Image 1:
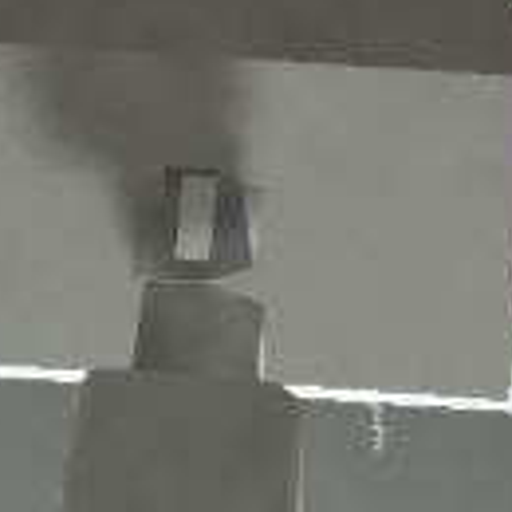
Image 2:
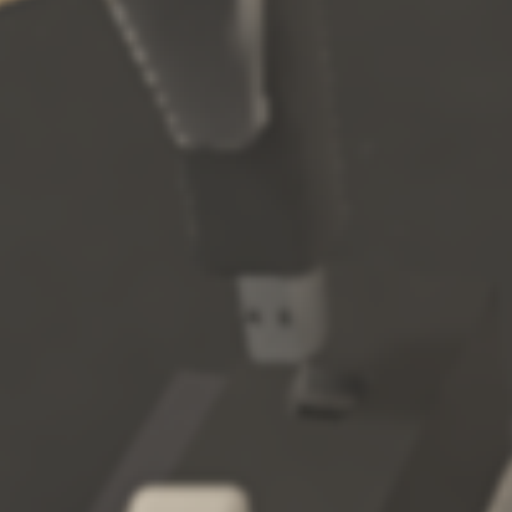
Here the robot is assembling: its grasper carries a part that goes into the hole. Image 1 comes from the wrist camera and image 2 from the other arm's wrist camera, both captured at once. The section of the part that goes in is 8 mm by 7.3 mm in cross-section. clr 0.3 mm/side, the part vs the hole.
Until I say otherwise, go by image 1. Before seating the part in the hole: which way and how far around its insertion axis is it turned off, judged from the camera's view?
counterclockwise 5°
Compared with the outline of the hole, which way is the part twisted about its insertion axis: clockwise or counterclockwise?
It's twisted counterclockwise.
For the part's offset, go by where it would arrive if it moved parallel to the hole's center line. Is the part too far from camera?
Yes
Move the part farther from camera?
No
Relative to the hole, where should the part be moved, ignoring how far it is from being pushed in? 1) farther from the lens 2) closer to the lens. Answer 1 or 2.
2
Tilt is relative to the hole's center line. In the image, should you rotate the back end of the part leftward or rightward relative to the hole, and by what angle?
Rightward, 8°
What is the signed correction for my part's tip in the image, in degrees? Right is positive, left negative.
-8°
